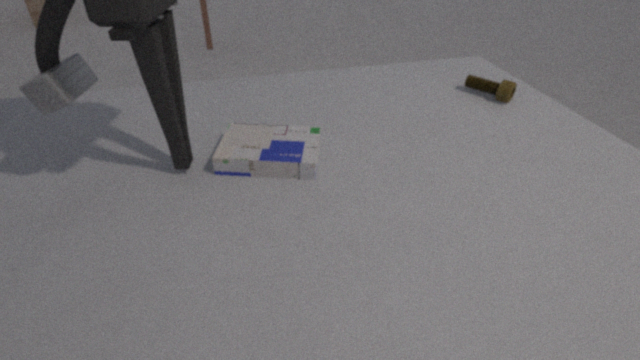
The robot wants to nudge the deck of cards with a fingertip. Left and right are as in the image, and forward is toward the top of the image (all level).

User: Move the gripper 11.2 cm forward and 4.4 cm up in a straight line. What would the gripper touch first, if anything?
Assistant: Nothing
